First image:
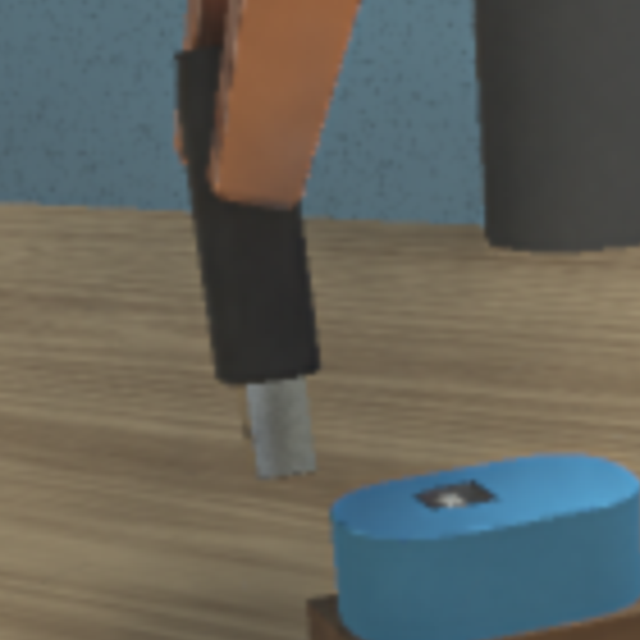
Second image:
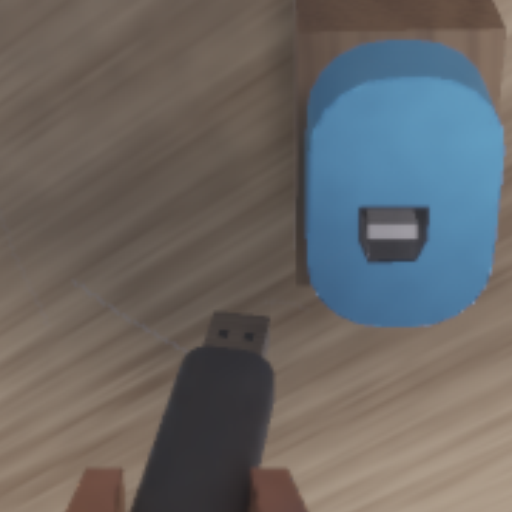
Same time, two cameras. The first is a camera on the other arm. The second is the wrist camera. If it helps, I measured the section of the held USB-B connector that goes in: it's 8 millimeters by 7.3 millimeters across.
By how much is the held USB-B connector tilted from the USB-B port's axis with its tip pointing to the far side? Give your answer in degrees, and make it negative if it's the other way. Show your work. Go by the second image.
Tip at [241, 334]
30 mm back along its center line: [203, 471]
If it were straight, that would be at [235, 474]
The difference has a component of 2.5 px to the near side
At about 6.43 px/mm, that's 2.5 / 6.43 = 0.4 mm
Its rear end leans asin(0.4 / 30) = 1° that way, so its tip points to the far side
So: 1

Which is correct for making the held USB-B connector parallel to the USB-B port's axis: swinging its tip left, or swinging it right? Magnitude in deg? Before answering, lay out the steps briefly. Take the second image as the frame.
Tip at [241, 334]
30 mm back along its center line: [203, 471]
If it were straight, that would be at [235, 474]
The difference has a component of 32.1 px left
At about 8.27 px/mm, that's 32.1 / 8.27 = 3.9 mm
Its rear end leans asin(3.9 / 30) = 7° that way, so its tip points right
So: left, 7 deg

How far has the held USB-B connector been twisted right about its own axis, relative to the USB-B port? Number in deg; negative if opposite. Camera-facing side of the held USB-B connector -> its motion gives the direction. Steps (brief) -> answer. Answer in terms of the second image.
Across its tip, its midline runs from [214, 331] to [269, 337]
Matched to the USB-B port, that would run from [214, 332] to [269, 336]
So it's rolled about 2° right
So: 2

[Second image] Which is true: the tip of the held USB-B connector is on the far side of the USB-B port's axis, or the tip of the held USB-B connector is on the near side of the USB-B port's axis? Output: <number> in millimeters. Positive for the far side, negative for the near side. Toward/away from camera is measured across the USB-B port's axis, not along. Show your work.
The second image: tip at [241, 334], USB-B port at [393, 234]
The first image: tip at [281, 473], USB-B port at [454, 496]
Let g be the gap along the axis, d the offset away from the second image's camera, and s the offset to the right in the second image
s ≈ -21.5 mm
In the second image it looks 10.4 mm out along the axis: 0.5 g + 0.86 d + 0.12 s = 10.4
In the first image it looks 4.6 mm out along the axis: 0.96 g - 0.11 d - 0.26 s = 4.6
Solving: g = 0.7 mm, d = 14.7 mm
So: 14.7
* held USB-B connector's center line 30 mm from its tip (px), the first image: [248, 226]
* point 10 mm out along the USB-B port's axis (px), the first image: [448, 414]
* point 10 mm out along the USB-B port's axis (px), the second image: [399, 273]
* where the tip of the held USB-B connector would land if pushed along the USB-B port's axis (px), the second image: [241, 331]
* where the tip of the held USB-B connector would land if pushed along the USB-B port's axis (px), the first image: [282, 478]

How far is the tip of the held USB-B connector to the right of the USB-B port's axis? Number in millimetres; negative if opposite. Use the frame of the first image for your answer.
-21.2
